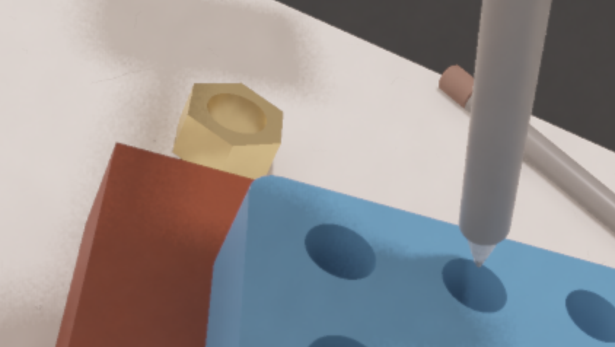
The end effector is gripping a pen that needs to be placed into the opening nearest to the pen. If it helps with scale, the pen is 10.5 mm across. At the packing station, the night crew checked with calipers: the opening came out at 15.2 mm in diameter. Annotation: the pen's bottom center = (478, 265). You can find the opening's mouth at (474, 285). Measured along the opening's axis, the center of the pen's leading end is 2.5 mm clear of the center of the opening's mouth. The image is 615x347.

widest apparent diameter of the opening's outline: 72 px
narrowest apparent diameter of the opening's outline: 44 px
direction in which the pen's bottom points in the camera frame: [-0.09, 0.64, 0.77]
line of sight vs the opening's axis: 53°
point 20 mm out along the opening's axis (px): (518, 217)
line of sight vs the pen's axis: 31°
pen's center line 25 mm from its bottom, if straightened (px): (533, 179)
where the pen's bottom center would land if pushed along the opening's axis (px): (473, 273)
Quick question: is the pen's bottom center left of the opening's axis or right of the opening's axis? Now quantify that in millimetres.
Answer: left, 1.6 mm
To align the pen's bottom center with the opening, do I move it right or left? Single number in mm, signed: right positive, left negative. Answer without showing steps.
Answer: 1.6
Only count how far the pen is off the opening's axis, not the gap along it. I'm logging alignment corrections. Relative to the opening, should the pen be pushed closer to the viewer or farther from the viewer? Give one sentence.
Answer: It should be pushed closer to the viewer.
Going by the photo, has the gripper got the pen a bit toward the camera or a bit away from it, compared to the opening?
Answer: A bit away from the camera, 3.2 mm.
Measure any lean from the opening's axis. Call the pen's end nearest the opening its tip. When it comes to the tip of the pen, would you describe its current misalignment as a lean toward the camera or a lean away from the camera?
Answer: Away
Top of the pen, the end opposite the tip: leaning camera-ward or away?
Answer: Camera-ward
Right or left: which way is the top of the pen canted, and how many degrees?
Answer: Left, 12 degrees
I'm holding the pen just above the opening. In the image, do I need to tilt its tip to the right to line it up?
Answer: No
